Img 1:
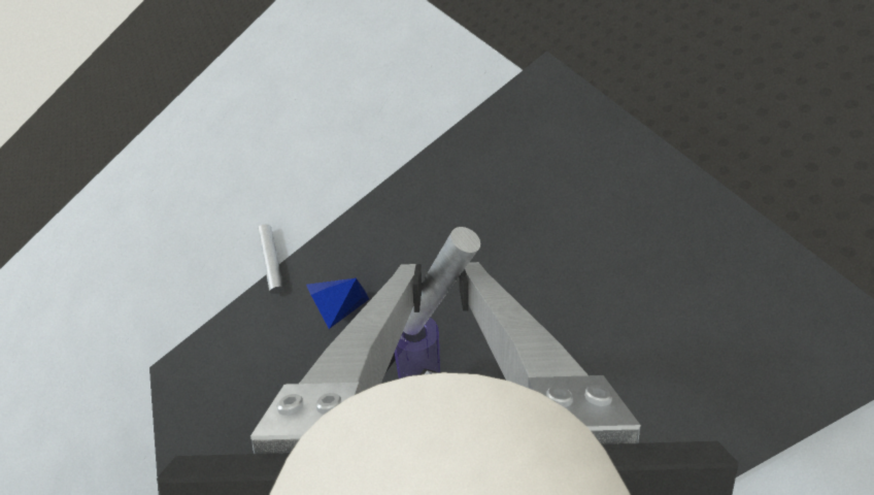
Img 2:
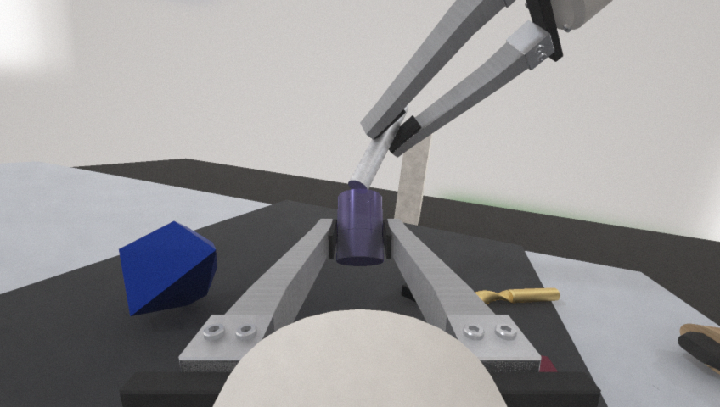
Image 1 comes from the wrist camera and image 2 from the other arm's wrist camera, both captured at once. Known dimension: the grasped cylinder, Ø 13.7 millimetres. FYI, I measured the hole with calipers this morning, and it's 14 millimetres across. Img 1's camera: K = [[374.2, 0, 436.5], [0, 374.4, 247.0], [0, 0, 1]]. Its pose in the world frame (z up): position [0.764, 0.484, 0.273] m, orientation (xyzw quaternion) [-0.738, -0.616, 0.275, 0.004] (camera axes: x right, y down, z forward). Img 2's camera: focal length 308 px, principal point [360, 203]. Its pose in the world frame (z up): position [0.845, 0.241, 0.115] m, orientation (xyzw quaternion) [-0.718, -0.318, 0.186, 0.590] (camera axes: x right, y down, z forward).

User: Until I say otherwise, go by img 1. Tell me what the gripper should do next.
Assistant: Tilt the grasped cylinder's tail end 19 degrees left and 16 degrees farther from the camera, pivoting on its leading end. Shift the grasped cylinder 2.1 mm right. Then slide it straight in.
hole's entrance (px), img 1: [415, 331]
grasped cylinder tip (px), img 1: [410, 324]
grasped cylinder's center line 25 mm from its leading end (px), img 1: [424, 303]
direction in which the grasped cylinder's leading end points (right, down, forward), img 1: [-0.34, 0.59, 0.73]
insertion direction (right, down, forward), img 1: [0.03, 0.79, 0.62]
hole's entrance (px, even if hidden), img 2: [359, 198]
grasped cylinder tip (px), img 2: [357, 187]
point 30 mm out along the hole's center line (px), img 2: [359, 157]
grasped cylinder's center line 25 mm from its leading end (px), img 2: [372, 159]
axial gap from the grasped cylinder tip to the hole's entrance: 7.0 mm
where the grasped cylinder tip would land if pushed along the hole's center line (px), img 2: [357, 197]
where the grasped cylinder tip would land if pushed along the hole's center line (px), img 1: [411, 331]
